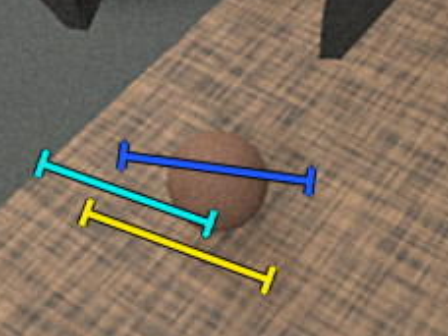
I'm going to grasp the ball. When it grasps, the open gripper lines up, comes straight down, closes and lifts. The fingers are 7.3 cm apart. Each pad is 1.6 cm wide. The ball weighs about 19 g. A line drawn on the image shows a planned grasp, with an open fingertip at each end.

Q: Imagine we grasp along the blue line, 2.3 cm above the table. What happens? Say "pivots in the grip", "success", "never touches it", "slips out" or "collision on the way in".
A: success
